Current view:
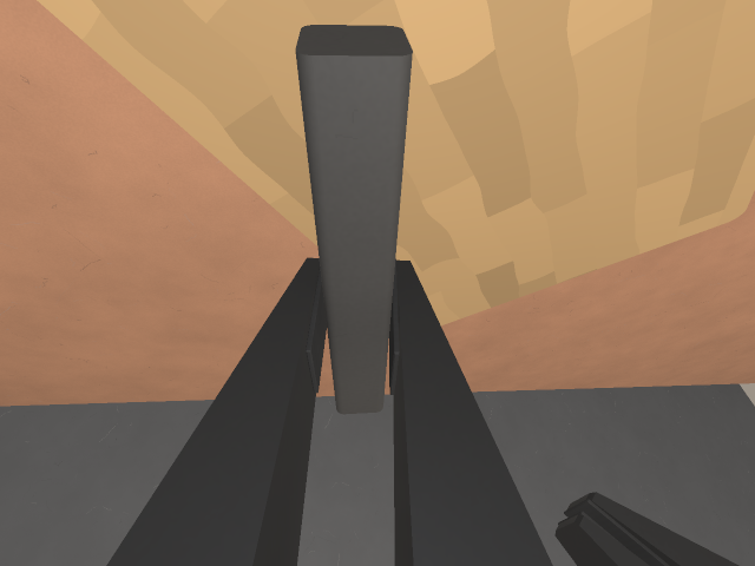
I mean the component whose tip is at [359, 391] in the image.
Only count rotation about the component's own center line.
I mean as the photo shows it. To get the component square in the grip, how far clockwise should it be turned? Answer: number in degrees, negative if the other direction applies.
5
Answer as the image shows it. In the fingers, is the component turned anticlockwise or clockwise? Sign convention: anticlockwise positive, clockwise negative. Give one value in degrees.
5
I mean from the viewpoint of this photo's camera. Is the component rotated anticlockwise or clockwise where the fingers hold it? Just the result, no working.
anticlockwise
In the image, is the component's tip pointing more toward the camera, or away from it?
away
